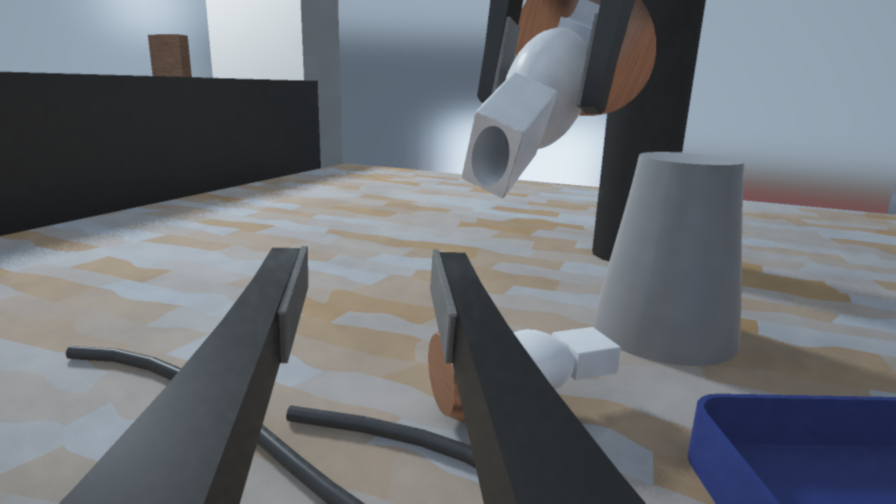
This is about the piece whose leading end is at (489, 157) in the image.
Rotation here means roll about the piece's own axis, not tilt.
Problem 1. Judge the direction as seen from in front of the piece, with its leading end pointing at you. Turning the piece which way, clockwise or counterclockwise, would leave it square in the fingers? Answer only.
counterclockwise
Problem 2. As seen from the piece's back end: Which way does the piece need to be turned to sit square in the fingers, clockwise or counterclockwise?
clockwise
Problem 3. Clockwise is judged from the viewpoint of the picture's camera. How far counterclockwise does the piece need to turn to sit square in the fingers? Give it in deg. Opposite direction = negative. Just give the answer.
23
